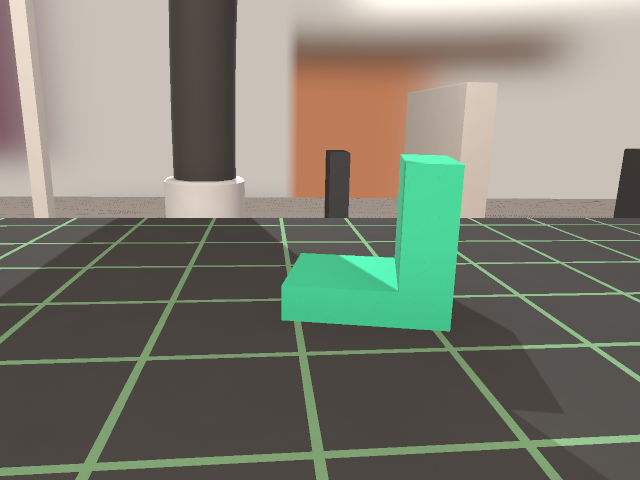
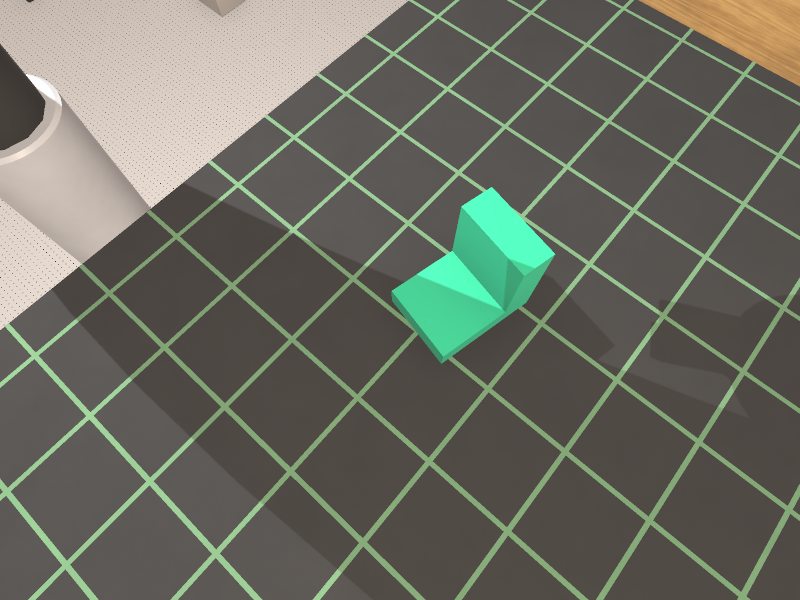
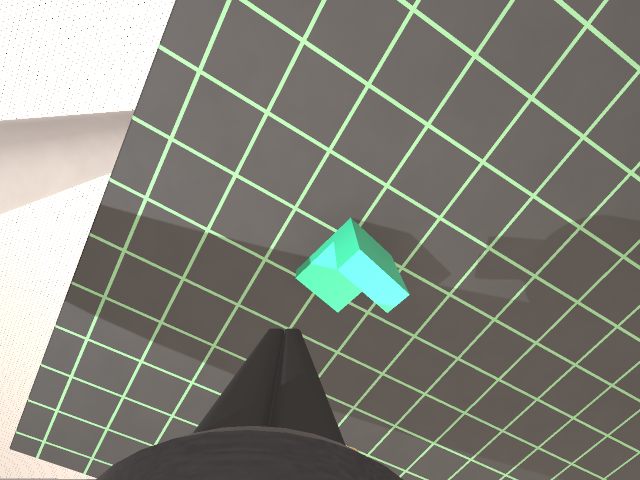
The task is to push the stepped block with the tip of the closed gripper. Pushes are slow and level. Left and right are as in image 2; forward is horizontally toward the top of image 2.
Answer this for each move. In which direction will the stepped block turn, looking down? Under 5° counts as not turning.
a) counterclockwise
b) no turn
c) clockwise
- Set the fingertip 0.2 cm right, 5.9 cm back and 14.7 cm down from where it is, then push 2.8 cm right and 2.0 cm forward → c
